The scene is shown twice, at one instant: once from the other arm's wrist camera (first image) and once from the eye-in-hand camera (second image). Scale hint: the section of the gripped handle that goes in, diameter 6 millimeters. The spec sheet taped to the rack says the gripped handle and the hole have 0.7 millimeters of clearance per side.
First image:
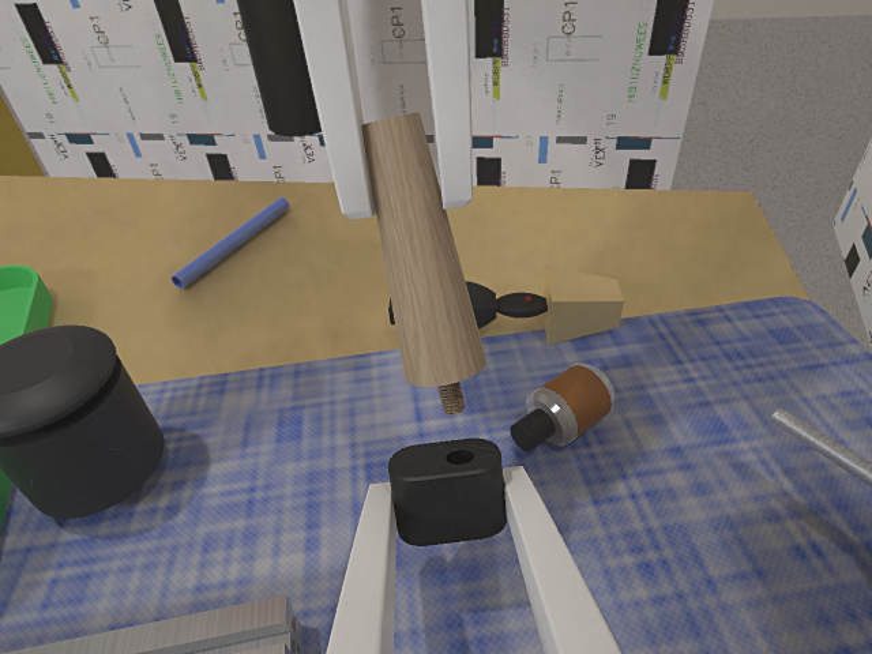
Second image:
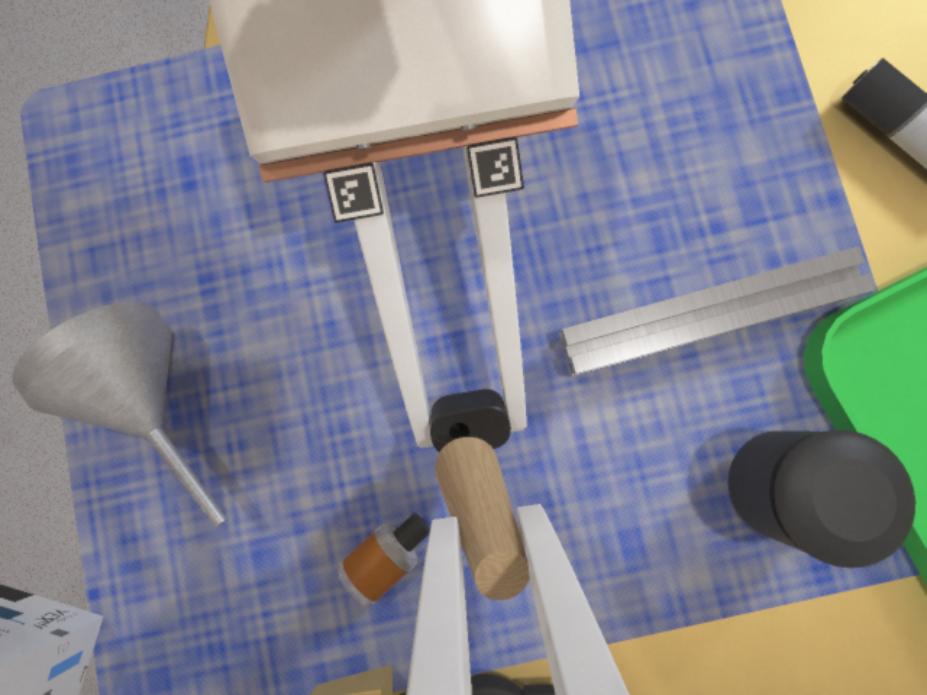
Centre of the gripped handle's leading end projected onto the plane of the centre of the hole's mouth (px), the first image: (459, 451)
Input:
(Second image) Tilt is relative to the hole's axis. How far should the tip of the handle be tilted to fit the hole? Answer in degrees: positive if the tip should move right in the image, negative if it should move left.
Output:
+5.6°
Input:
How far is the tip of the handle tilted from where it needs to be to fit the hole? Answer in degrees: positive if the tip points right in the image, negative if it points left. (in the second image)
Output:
-5.6°
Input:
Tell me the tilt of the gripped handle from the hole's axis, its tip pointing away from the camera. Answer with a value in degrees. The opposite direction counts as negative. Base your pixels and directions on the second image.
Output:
0.8
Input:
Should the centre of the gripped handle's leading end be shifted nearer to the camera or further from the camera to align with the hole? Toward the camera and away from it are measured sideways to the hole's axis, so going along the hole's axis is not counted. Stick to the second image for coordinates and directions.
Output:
Nearer
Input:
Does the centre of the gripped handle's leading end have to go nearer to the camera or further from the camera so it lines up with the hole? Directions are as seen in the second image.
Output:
Nearer
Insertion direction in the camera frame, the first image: [0.11, 0.94, 0.31]
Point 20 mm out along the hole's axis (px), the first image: (452, 387)
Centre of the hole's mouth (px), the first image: (459, 456)
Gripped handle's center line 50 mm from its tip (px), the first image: (412, 221)
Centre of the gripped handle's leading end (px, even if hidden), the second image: (461, 452)
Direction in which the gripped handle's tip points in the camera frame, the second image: [-0.13, -0.23, 0.96]
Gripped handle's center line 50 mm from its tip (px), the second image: (486, 525)
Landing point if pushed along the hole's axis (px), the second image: (460, 438)
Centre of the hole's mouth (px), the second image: (459, 432)
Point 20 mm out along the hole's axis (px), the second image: (461, 455)
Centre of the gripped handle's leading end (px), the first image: (454, 410)
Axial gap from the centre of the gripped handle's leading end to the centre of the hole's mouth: 12.3 mm
